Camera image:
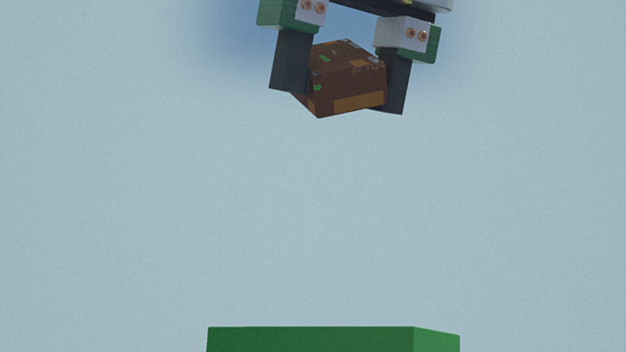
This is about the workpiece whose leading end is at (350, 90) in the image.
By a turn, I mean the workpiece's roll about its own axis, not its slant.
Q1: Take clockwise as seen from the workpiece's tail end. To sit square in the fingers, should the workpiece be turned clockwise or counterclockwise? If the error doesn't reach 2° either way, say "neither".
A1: Counterclockwise
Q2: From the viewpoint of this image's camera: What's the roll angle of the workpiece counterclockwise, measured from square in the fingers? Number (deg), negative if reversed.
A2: 24
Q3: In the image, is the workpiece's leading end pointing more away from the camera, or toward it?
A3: Toward
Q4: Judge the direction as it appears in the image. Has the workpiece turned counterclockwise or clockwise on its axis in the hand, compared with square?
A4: Counterclockwise
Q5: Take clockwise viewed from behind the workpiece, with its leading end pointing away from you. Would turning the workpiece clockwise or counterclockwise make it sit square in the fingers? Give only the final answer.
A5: Counterclockwise
